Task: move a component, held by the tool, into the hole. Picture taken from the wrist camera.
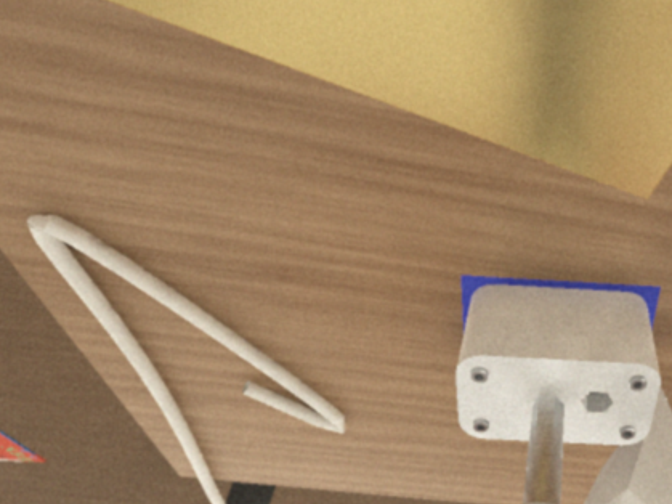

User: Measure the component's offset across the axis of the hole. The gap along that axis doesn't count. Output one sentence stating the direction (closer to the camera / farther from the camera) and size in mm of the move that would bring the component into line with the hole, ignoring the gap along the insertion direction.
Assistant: Move it 2 mm farther from the camera.
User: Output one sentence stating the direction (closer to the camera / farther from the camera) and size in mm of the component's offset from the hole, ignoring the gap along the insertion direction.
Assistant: The component is 2 mm closer to the camera.
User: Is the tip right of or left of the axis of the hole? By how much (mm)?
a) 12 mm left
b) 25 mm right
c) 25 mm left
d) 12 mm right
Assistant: a
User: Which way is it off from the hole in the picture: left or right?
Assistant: Left
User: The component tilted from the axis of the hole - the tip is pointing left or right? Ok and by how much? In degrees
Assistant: 2 degrees right
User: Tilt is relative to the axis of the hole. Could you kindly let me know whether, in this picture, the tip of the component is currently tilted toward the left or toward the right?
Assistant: The tip is tilted toward the right.
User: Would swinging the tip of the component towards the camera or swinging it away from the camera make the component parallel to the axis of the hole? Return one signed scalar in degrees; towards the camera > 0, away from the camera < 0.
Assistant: -1
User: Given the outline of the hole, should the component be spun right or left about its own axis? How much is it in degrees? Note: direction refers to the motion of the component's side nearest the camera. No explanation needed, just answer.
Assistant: 9 degrees right
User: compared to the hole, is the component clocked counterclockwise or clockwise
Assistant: counterclockwise
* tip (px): [548, 403]
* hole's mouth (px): [597, 403]
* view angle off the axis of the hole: 46 degrees
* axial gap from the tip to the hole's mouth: 2 mm
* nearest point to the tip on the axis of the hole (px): [597, 410]
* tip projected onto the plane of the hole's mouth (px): [548, 397]
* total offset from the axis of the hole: 12 mm
